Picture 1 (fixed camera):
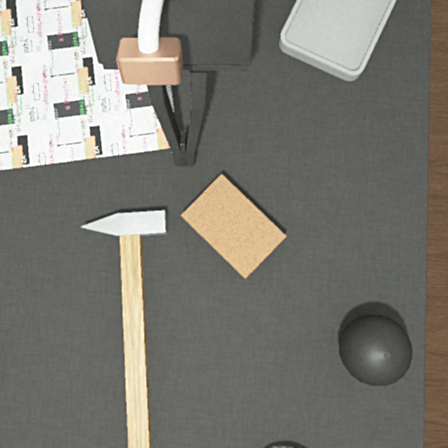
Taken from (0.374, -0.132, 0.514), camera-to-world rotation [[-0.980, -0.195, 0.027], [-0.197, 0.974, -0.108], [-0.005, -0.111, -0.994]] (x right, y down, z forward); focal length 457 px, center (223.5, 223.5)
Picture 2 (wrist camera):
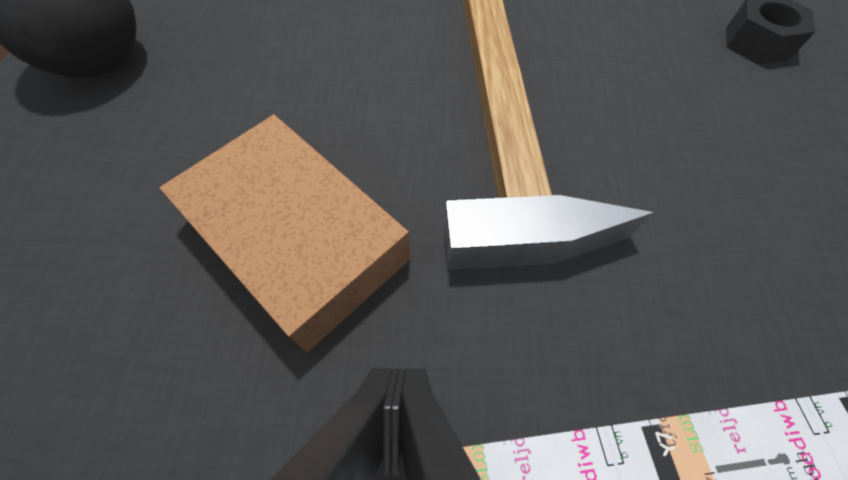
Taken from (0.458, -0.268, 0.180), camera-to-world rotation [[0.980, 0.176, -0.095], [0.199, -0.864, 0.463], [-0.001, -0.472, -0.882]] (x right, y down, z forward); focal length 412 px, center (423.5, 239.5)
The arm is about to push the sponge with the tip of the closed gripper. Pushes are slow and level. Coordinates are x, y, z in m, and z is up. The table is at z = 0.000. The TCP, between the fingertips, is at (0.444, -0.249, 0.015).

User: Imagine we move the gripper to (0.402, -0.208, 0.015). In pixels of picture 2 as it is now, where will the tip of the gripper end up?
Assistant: (324, 277)

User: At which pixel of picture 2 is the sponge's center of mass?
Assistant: (289, 224)

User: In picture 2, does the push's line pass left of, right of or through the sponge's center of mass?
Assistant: Through it

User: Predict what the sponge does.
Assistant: It slides along with almost no turn.

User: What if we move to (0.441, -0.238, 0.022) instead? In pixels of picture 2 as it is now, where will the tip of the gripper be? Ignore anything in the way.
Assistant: (394, 359)
